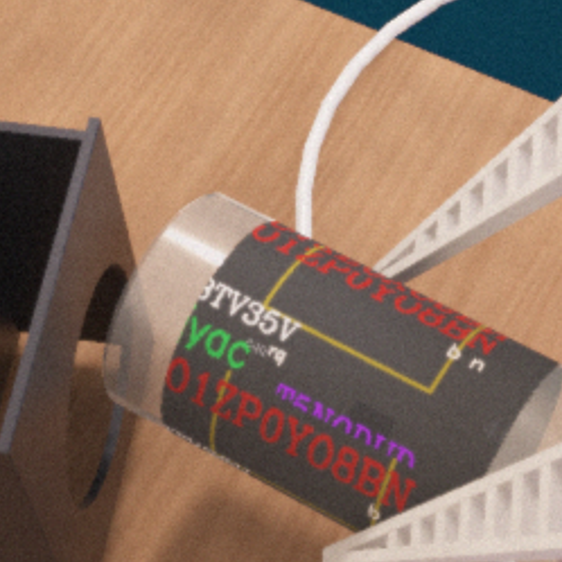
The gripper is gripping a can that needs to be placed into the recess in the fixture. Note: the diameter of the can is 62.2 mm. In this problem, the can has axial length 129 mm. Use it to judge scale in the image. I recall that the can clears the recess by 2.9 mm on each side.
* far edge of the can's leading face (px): [197, 307]
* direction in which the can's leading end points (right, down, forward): [-0.86, -0.44, 0.27]
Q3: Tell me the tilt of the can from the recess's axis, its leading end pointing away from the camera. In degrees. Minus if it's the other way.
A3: 9
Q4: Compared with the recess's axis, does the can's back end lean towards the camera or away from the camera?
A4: towards
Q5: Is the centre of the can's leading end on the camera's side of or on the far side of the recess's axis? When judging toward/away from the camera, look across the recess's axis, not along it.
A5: camera's side
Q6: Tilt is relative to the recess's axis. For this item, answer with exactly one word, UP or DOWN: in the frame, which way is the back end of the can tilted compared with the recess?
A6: DOWN
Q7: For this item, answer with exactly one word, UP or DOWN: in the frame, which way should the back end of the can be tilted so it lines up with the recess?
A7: UP
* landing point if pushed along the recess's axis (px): [103, 287]
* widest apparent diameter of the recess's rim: 248 px
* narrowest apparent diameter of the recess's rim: 56 px
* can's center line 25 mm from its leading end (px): [243, 336]
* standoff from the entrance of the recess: 16.8 mm
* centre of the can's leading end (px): [164, 295]
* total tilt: 21°
